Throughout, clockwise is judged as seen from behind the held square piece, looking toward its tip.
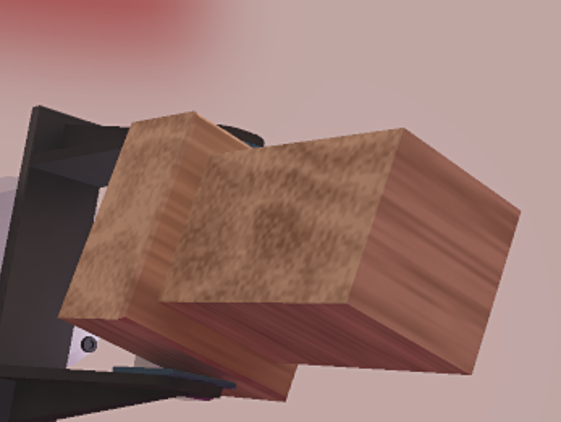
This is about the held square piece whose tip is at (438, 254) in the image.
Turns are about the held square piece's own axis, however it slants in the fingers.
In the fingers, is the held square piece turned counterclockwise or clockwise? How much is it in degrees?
11 degrees counterclockwise
